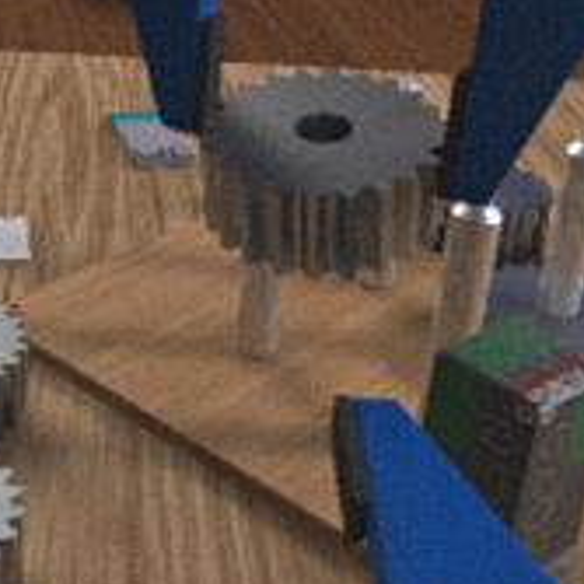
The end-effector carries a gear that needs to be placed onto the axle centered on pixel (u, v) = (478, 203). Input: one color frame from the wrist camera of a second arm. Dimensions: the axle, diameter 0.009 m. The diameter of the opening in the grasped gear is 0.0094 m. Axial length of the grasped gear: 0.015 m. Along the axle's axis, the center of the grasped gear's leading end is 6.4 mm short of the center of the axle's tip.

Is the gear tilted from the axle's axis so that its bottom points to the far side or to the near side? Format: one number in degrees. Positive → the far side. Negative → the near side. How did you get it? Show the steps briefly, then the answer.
Bottom at (323,206)
10 mm back along its center line: (323,154)
If it were straight, that would be at (330,149)
The difference has a component of 4.7 px to the near side
At about 2.4 px/mm, that's 4.7 / 2.4 = 2.0 mm
Its top leans asin(2.0 / 10) = 12° that way, so its bottom points to the far side
So: 12
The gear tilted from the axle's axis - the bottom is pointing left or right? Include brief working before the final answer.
Bottom at (323,206)
10 mm back along its center line: (323,154)
If it were straight, that would be at (330,149)
The difference has a component of 5.6 px left
At about 6.3 px/mm, that's 5.6 / 6.3 = 0.9 mm
Its top leans asin(0.9 / 10) = 5° that way, so its bottom points right
So: right
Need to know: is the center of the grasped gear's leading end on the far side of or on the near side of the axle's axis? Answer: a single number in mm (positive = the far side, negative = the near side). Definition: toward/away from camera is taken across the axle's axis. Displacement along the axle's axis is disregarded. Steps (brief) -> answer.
Bottom at (323,206), axle at (478,203)
Gap along the axis ≈ 6.4 mm
Pushed straight on, it lands at (318,241)
Its miss has a component of 63.2 px to the near side
Scale that way ≈ 2.43 px/mm
Offset = 63.2 / 2.43 = 26.0 mm
So: -26.0
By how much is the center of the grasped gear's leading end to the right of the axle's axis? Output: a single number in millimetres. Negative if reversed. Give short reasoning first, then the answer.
Bottom at (323,206), axle at (478,203)
Gap along the axis ≈ 6.4 mm
Pushed straight on, it lands at (318,241)
Its miss has a component of 152.1 px left
Scale that way ≈ 5.86 px/mm
Offset = 152.1 / 5.86 = 26.0 mm
So: -26.0
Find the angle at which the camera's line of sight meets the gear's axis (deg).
55
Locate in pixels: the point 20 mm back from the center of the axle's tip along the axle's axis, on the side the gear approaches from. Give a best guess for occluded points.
(497,100)
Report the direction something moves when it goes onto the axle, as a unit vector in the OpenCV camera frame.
[-0.09, 0.93, 0.37]
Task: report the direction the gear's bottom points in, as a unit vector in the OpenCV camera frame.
[0.04, 0.85, 0.52]
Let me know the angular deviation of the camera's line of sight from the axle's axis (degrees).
67
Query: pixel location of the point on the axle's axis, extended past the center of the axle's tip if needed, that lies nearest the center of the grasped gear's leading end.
(484,171)
